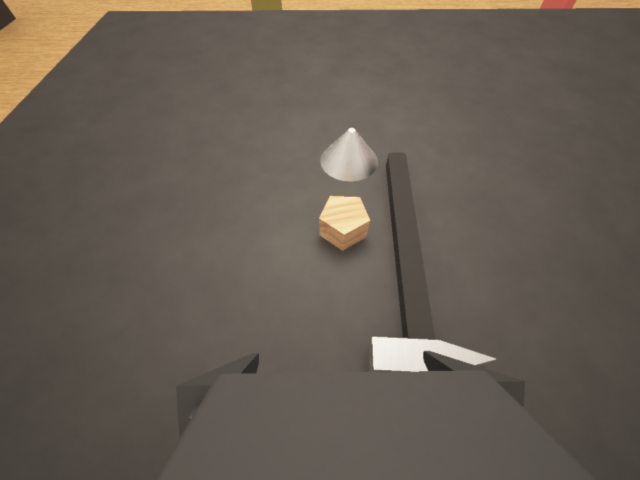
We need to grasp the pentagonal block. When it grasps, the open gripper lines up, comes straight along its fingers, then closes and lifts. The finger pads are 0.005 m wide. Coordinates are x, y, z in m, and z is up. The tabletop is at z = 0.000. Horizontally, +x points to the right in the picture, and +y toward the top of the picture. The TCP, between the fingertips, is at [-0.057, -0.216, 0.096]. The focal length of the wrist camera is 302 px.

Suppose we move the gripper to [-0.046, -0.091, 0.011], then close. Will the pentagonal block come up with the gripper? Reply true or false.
false
